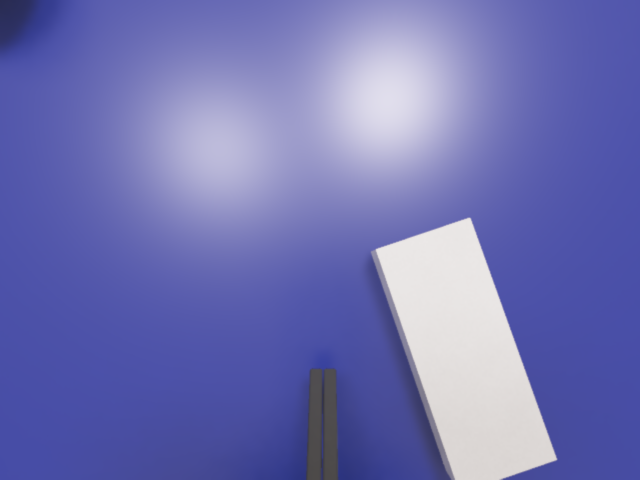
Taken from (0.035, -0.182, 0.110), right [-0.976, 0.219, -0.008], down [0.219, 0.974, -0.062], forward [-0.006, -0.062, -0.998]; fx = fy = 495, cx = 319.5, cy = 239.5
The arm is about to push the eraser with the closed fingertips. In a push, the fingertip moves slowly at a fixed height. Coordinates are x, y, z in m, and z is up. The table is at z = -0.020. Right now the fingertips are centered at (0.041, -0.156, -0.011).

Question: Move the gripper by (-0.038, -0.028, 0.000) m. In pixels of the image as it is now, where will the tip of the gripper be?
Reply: (449, 232)

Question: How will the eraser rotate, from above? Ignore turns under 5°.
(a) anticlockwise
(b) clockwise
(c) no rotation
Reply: b
